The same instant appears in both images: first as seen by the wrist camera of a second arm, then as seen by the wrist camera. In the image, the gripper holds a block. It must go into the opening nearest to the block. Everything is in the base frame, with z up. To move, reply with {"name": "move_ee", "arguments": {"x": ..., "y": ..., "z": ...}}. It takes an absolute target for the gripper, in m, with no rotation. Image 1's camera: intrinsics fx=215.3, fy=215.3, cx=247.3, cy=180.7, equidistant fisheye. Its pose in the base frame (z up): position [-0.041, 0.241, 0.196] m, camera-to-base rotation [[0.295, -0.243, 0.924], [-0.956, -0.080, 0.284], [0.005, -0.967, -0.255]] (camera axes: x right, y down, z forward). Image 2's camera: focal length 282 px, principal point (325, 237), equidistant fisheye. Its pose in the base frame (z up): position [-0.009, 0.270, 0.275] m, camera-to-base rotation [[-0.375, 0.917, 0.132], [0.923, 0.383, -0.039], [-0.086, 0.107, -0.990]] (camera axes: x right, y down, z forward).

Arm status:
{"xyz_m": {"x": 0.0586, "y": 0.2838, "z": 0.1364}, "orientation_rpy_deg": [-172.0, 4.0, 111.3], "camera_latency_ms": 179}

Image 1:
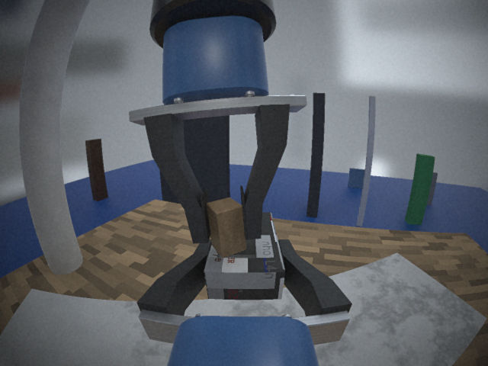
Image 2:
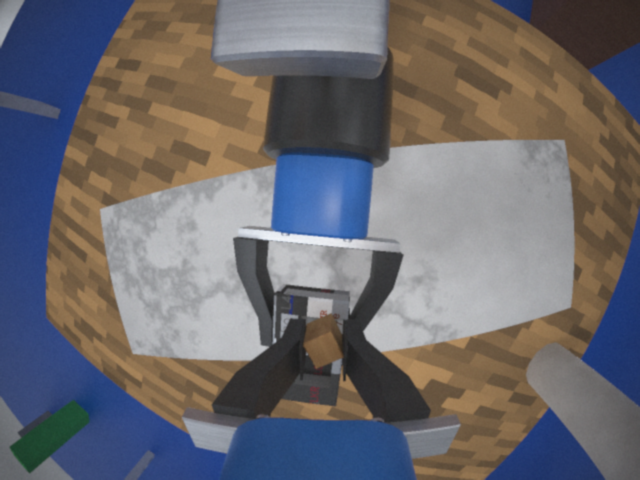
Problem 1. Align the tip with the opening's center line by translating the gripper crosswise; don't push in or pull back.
{"name": "move_ee", "arguments": {"x": 0.0658, "y": 0.2809, "z": 0.1366}}
